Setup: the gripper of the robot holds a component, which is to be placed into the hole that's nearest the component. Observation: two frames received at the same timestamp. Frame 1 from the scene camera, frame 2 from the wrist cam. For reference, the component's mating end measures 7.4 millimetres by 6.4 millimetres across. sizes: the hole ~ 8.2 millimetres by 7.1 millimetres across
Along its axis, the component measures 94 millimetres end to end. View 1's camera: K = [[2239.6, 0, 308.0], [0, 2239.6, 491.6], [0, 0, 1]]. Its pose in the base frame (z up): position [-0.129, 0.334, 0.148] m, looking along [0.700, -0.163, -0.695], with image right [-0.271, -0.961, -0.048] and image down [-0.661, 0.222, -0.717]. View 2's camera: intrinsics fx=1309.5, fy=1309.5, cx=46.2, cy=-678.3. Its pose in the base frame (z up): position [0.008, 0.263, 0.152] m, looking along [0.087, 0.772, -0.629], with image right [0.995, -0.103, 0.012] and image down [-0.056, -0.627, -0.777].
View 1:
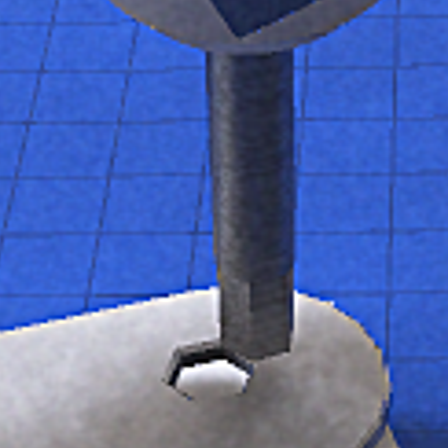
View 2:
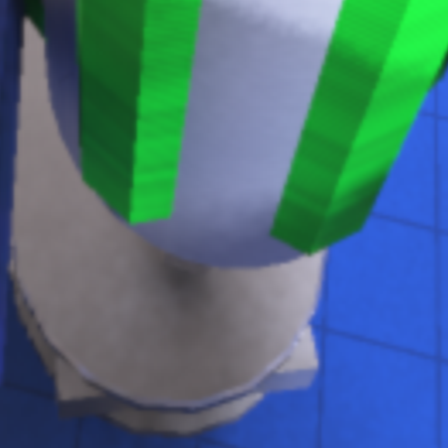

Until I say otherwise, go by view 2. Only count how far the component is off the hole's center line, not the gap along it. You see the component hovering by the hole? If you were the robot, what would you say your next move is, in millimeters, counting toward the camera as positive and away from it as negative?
-4.6 mm

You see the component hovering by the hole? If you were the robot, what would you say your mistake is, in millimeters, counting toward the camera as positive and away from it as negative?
+4.6 mm

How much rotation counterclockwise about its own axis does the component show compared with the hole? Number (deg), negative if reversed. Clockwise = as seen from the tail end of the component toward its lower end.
8

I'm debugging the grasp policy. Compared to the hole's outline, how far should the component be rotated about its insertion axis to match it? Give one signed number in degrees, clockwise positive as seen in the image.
8°

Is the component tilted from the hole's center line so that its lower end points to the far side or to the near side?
Far side

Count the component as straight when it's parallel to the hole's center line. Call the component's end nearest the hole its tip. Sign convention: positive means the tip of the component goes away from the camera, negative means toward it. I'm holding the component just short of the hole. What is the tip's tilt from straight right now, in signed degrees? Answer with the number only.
3
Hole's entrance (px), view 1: (210, 369)
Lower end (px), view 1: (257, 339)
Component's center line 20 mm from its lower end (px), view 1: (252, 165)
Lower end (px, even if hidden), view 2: (191, 230)
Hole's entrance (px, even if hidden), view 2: (192, 185)
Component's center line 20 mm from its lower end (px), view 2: (204, 156)
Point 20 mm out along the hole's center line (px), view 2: (211, 99)
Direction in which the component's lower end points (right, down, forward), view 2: [0.02, 0.75, 0.66]
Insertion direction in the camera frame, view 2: [-0.01, 0.78, 0.63]
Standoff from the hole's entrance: 3.4 mm
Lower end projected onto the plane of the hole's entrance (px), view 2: (188, 243)
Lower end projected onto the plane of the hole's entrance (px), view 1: (259, 367)

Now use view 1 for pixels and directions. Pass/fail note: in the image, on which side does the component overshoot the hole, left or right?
Right
